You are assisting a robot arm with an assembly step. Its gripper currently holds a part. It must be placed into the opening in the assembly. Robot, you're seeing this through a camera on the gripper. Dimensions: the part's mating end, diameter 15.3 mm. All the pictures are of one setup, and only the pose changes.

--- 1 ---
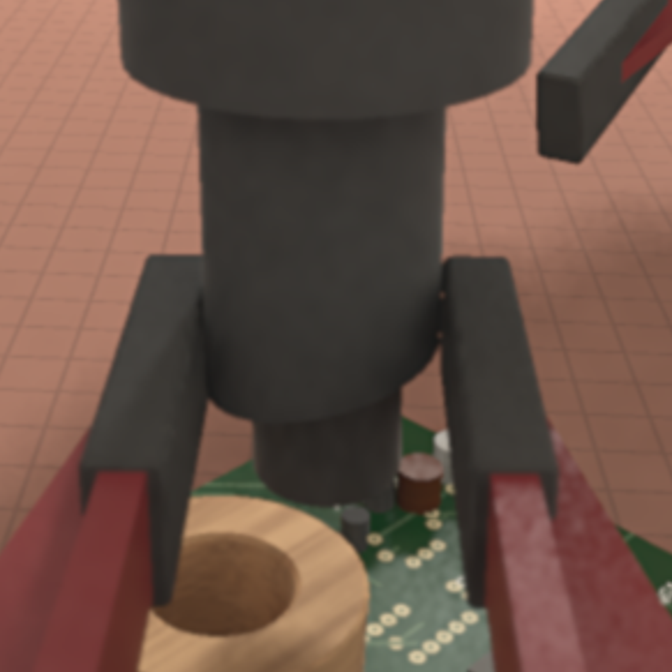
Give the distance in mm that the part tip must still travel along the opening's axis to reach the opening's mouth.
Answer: 10 mm

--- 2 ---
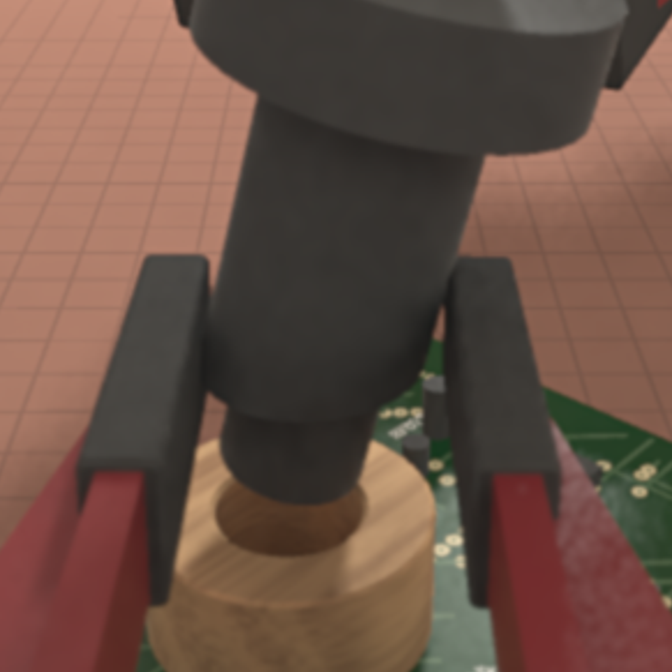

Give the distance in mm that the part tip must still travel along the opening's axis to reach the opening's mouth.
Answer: 4 mm

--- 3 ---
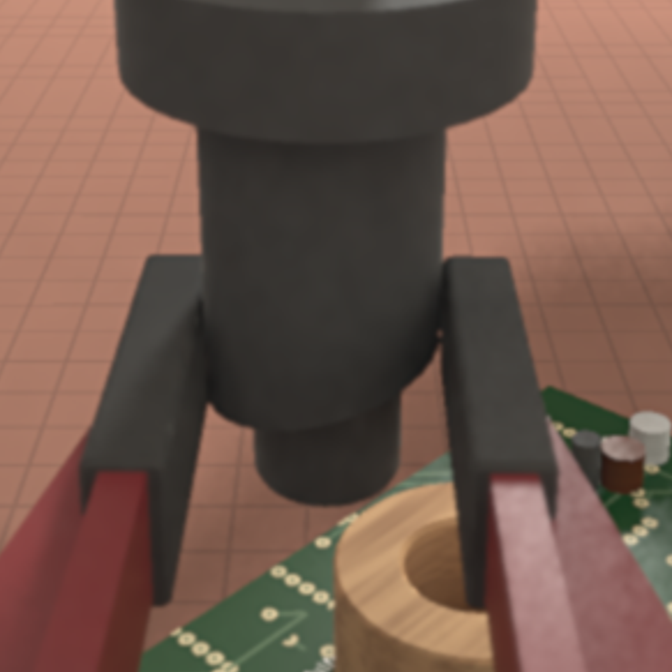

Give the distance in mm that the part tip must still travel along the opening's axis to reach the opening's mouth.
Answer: 12 mm

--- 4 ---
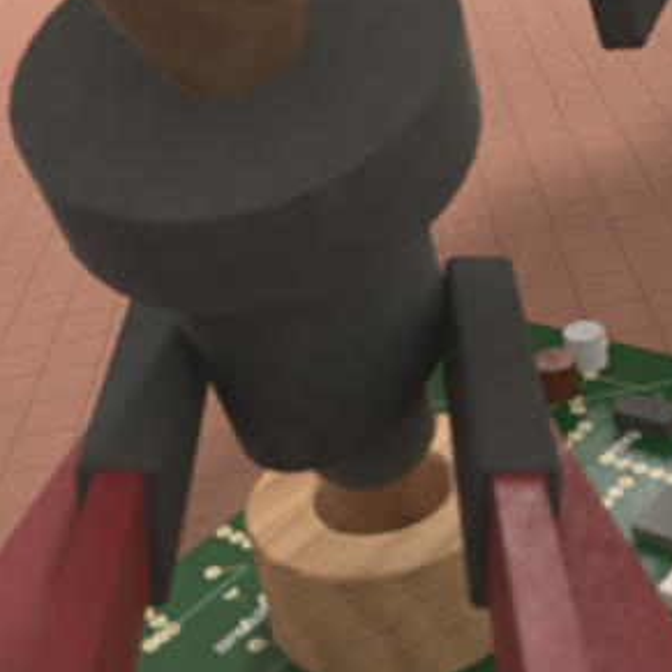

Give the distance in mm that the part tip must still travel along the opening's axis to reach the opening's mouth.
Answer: 7 mm

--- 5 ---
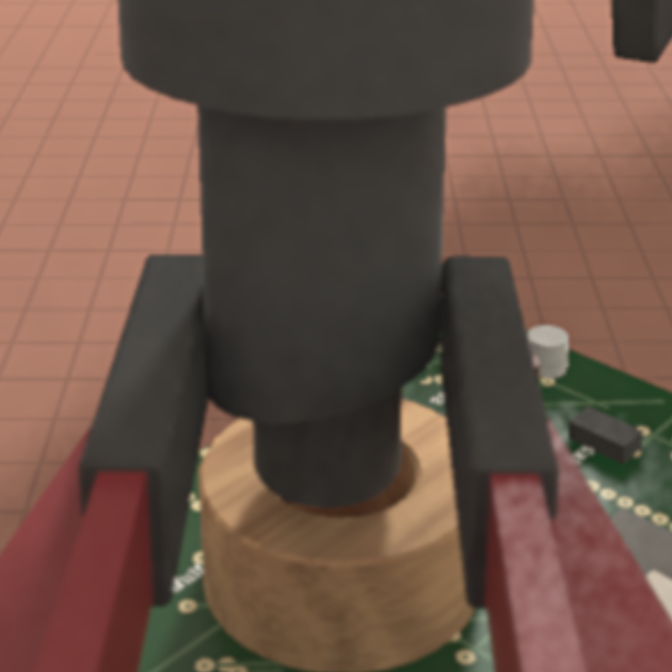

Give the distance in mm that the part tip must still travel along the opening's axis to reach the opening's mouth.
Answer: 3 mm

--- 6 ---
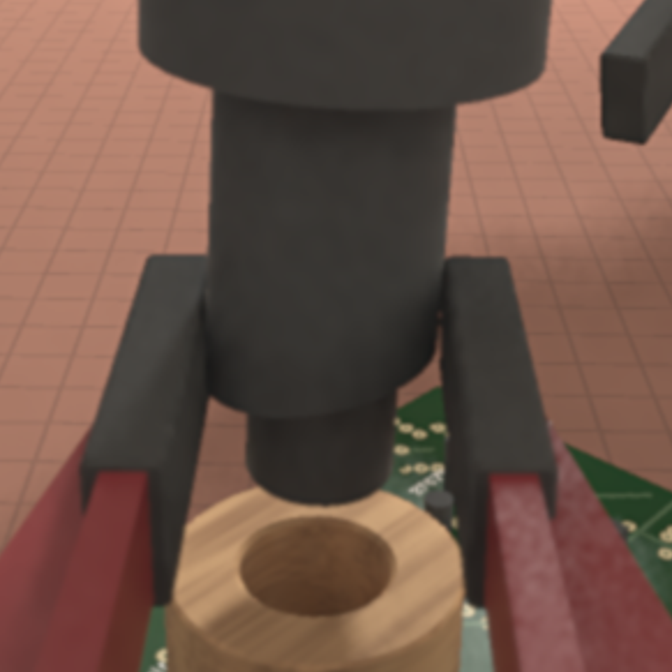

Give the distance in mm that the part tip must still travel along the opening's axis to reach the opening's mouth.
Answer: 8 mm

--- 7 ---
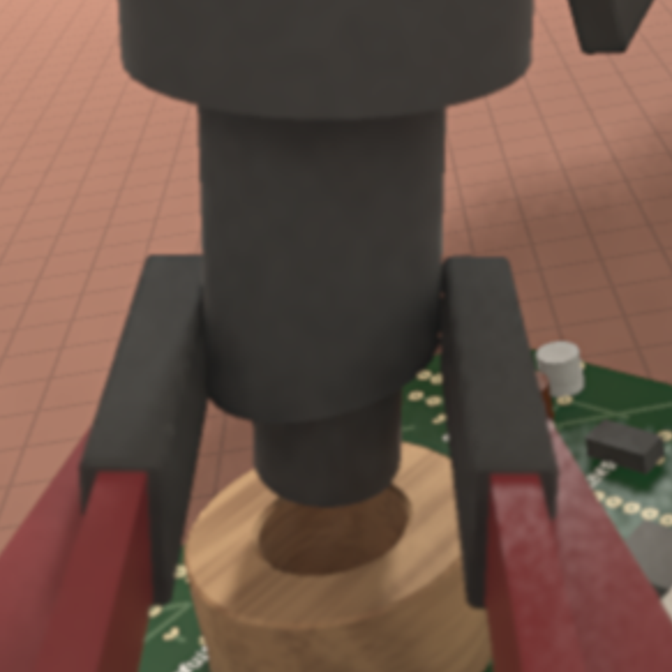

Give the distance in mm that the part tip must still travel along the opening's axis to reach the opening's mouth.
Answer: 3 mm

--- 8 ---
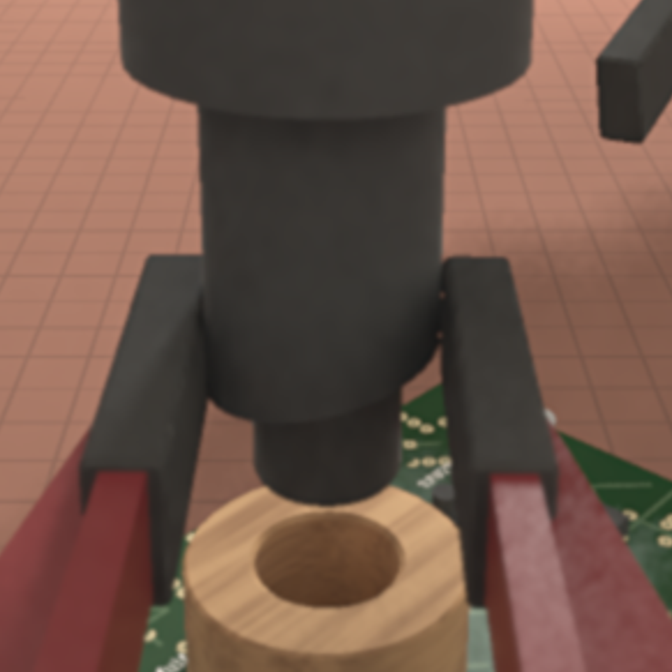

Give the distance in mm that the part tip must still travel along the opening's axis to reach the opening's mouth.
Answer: 11 mm
